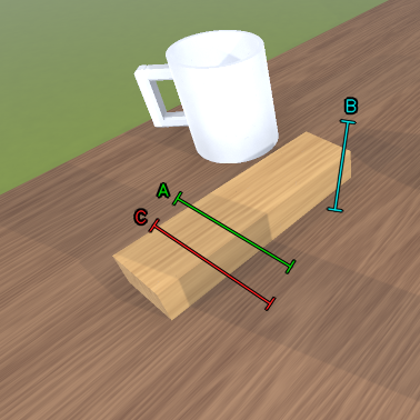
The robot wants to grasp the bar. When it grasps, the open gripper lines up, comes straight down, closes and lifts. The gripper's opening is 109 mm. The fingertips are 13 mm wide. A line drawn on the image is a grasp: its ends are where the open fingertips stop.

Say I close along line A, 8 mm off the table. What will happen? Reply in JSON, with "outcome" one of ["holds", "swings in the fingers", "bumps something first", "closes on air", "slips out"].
{"outcome": "holds"}
